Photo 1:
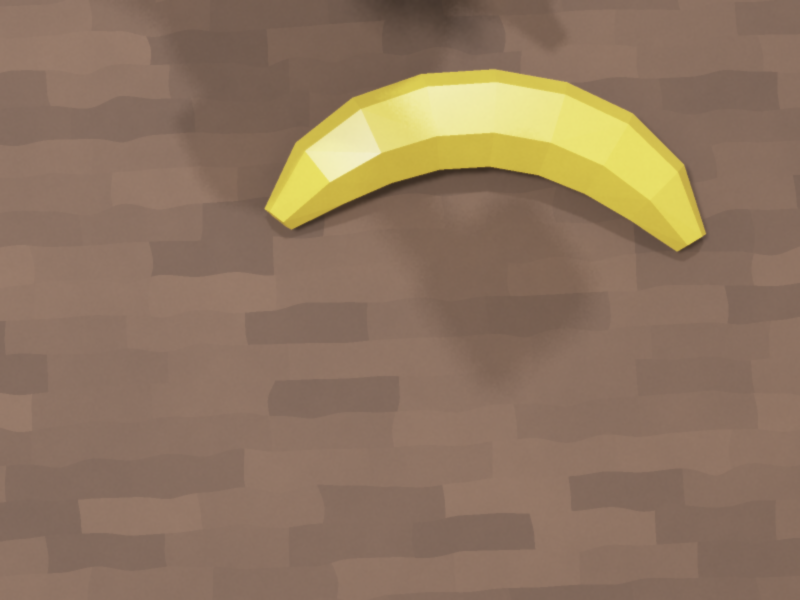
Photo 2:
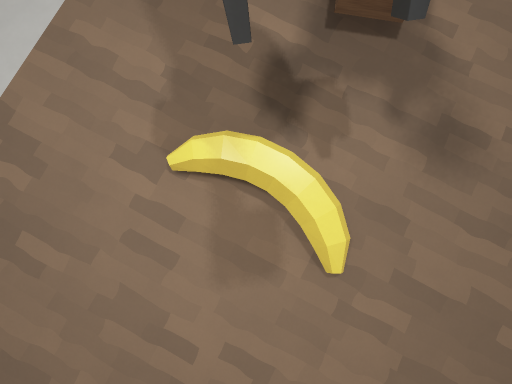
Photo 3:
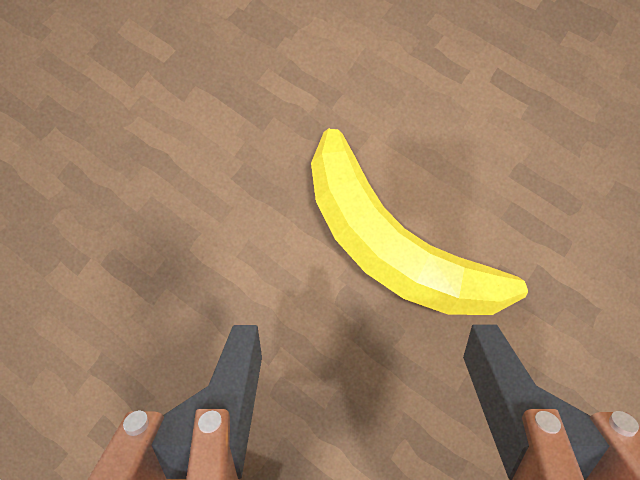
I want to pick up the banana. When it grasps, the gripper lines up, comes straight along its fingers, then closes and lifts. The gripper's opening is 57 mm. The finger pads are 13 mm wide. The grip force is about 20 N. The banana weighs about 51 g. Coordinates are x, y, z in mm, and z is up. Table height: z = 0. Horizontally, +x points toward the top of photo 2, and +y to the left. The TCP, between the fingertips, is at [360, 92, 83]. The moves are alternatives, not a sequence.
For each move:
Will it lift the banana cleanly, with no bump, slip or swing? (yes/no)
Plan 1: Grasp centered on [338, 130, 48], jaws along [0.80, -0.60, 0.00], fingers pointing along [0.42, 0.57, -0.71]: no
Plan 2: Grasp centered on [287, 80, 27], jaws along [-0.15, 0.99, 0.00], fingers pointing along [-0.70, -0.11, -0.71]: no
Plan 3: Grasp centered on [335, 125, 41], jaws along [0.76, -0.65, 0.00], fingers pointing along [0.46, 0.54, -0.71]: no
